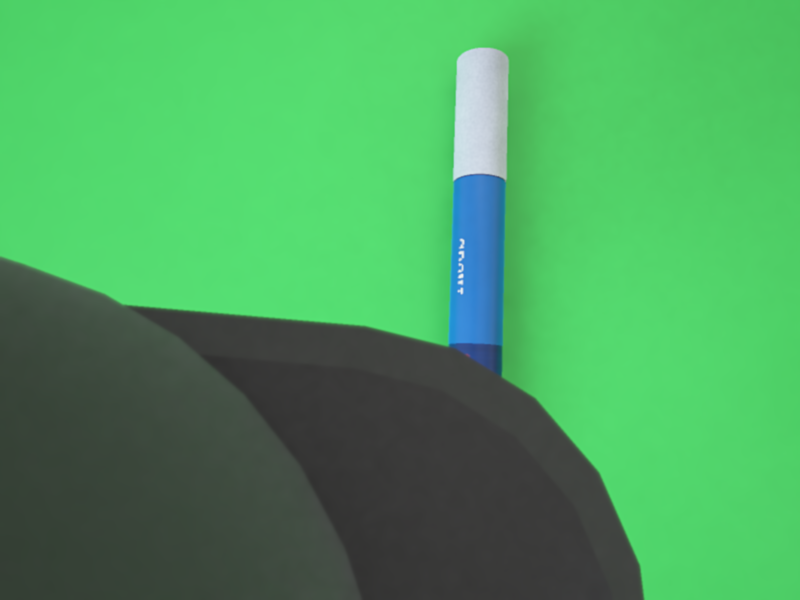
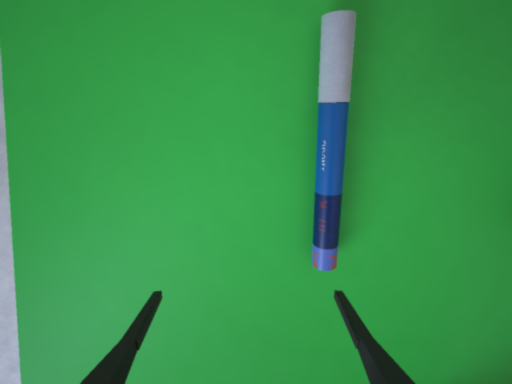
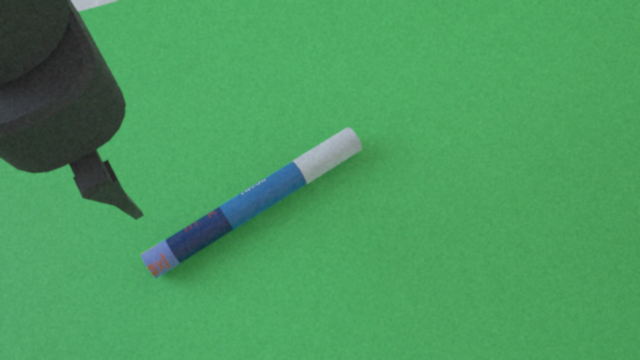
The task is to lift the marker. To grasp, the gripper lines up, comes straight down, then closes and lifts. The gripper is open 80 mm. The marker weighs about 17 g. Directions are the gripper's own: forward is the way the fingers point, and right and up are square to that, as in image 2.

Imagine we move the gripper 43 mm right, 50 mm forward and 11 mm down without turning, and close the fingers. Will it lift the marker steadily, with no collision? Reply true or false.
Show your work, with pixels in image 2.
Open fingertips: (253, 256) and (373, 256)
Their height above the table: 4 mm
Way in: clear.
The fingers overlap it by 12 mm from their tips.
Width at the pads: 15 mm
Once gripped, the pads press on it head-on.
Weight: about 17 g
Center of mass: (330, 157), 67 mm horizontally from the middle of where it's gripped
The pads can hold that.
Answer: true
